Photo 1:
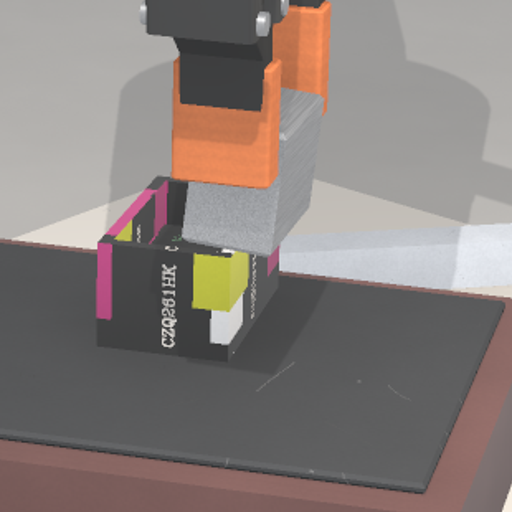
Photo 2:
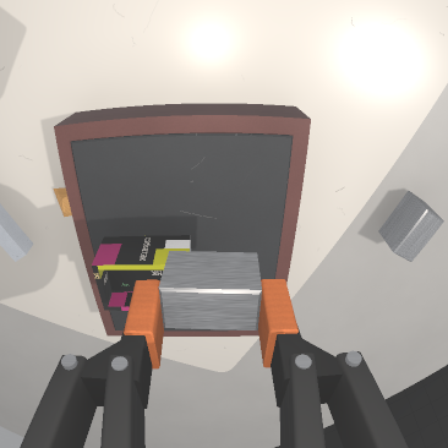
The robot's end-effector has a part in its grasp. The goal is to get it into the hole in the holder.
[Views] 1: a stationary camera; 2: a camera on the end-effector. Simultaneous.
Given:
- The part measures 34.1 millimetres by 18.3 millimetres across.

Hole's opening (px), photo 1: (192, 215)
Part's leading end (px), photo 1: (246, 226)
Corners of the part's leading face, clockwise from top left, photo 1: (228, 197), (303, 211), (266, 257), (187, 241)
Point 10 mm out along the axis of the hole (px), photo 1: (193, 172)
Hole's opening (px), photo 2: (142, 289)
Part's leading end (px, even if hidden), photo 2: (213, 270)
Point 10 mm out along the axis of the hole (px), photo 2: (139, 304)
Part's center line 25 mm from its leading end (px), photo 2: (210, 310)
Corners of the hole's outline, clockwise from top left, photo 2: (98, 270), (182, 269), (185, 306), (108, 306)
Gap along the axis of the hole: 11.6 mm
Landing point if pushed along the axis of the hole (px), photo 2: (212, 253)
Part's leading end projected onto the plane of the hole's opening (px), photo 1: (245, 279)
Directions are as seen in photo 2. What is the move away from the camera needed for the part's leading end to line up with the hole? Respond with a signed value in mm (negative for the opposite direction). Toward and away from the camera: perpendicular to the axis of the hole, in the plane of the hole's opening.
25.7
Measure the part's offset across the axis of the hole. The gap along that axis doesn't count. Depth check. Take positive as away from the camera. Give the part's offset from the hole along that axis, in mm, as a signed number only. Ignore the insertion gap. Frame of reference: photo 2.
-25.7
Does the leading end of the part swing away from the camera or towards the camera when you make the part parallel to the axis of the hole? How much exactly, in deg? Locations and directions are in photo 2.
Towards, 4.4°
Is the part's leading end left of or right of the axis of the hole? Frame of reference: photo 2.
Right
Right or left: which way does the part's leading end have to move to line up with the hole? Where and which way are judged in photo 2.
Left
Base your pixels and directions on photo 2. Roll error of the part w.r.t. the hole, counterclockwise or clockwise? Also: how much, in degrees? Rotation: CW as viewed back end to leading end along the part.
0.0°
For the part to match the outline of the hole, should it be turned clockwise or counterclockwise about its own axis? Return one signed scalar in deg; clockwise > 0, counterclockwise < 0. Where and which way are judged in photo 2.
0.0
